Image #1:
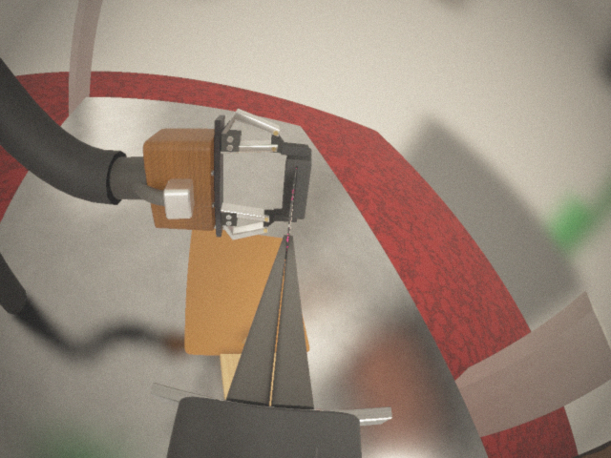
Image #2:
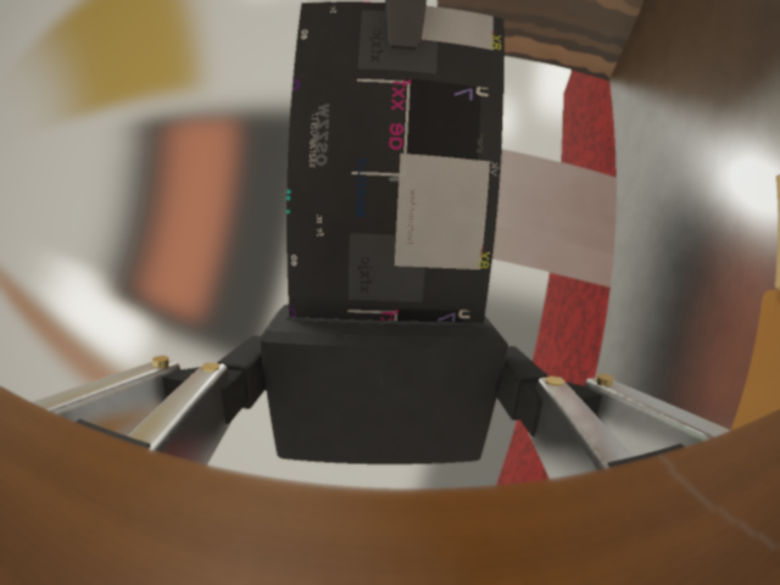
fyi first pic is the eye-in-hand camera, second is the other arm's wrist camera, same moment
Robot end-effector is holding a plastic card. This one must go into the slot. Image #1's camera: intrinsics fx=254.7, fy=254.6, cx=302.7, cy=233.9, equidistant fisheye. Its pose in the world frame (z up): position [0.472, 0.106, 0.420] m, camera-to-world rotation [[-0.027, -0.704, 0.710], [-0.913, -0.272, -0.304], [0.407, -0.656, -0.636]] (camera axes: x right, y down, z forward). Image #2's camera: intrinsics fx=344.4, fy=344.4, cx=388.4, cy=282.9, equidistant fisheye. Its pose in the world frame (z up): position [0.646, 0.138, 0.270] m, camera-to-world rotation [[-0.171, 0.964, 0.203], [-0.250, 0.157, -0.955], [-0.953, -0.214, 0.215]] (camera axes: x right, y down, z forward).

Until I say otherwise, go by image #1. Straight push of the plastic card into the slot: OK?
Yes. It's lined up and straight, so guide it straight in.
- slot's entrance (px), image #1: [293, 192]
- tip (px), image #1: [293, 192]
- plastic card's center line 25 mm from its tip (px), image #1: [292, 205]
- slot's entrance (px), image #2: [387, 322]
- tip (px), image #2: [387, 320]
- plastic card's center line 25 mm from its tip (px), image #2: [392, 227]
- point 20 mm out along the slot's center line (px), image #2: [391, 249]
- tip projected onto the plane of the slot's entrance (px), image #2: [387, 322]
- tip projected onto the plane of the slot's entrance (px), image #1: [293, 192]
